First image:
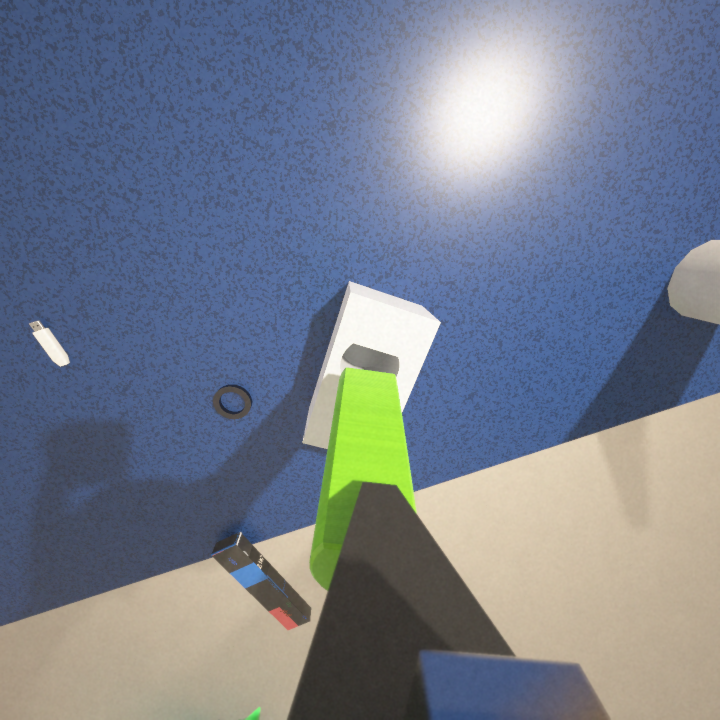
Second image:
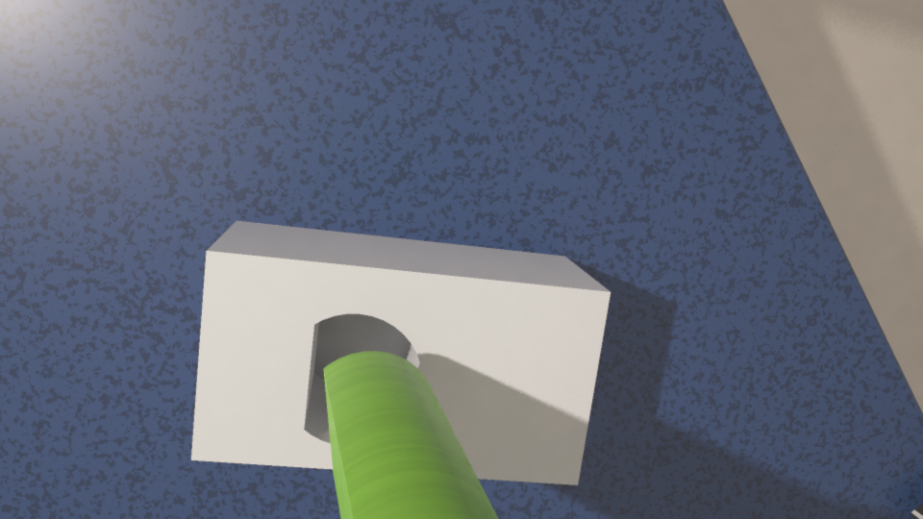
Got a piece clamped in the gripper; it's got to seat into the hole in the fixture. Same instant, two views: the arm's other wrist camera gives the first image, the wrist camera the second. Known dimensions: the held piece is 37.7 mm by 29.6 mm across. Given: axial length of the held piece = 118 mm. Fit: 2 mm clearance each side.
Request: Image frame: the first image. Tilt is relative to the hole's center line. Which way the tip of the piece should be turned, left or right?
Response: It should be turned to the left.

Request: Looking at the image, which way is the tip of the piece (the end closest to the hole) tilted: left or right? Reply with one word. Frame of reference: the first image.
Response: right

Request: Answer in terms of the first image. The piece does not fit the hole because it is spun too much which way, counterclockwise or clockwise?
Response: counterclockwise

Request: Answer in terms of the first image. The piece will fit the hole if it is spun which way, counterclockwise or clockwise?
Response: clockwise

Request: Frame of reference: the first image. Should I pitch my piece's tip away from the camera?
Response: Yes.

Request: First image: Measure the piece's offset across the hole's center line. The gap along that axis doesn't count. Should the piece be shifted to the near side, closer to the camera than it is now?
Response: Yes

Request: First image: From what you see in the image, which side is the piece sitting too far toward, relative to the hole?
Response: The left

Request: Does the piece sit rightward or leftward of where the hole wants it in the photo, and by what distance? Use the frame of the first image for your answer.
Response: Leftward, 3.5 mm
